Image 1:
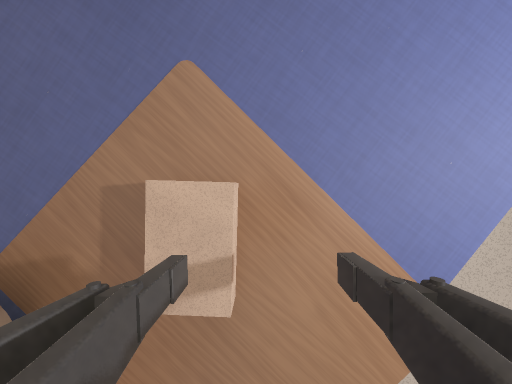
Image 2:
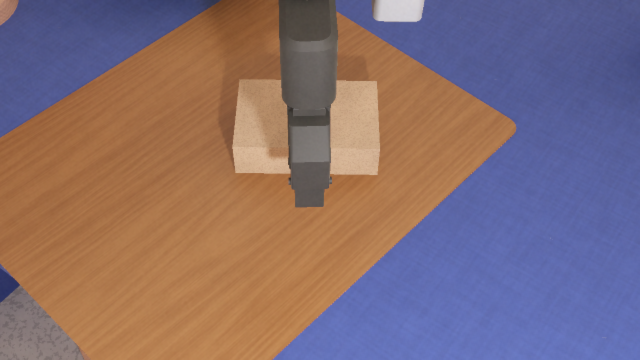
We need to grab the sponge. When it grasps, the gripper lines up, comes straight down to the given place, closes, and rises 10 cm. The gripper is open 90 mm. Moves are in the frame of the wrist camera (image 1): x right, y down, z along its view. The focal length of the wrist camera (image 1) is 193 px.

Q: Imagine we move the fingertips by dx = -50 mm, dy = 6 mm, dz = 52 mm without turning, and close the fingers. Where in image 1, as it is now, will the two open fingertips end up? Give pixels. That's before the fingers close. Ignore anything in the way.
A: [151, 253] and [253, 251]

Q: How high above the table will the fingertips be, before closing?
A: 13 mm

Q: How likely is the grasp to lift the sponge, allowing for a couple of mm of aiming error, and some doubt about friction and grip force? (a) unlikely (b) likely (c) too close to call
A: b

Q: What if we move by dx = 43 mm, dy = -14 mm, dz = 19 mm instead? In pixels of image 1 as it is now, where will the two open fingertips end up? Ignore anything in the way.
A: [258, 239] and [387, 237]

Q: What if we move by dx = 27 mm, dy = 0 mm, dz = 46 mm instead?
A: [238, 247] and [346, 246]

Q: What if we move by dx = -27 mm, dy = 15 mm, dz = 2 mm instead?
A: [145, 292] and [291, 291]
